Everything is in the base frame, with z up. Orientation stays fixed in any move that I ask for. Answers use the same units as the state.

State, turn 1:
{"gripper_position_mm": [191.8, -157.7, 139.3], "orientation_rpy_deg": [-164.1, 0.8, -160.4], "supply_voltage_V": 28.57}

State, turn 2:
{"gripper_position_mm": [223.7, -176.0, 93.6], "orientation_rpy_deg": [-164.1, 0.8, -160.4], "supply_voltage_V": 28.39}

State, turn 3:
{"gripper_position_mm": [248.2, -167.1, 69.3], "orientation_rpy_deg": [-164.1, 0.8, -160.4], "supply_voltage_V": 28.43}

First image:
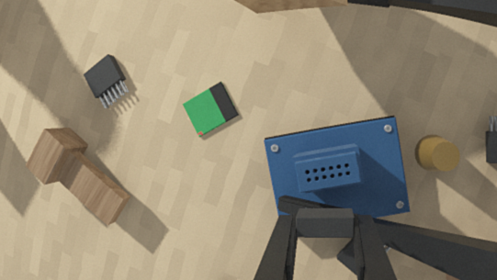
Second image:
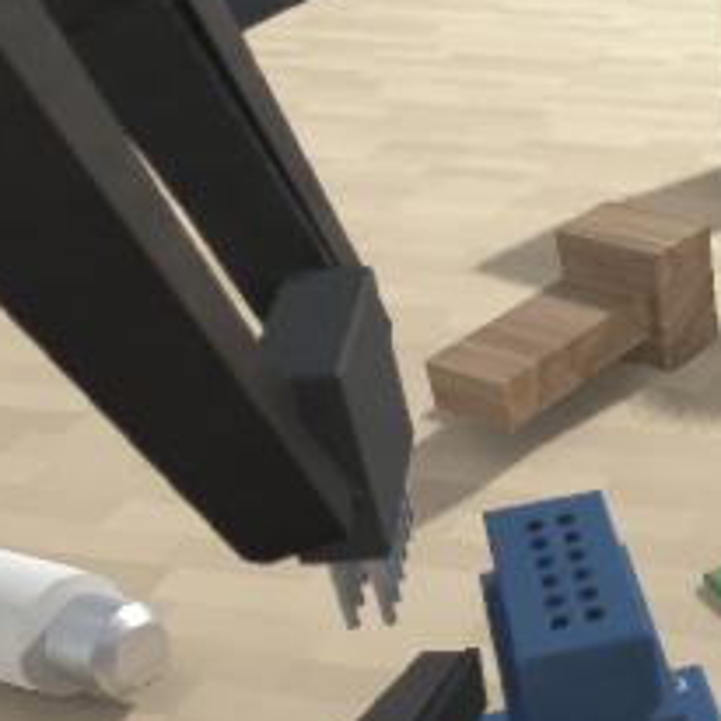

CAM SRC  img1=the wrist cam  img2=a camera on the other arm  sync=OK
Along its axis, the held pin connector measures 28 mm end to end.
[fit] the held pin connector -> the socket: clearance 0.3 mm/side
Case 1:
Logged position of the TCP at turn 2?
[223.7, -176.0, 93.6]
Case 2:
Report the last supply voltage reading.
28.43 V
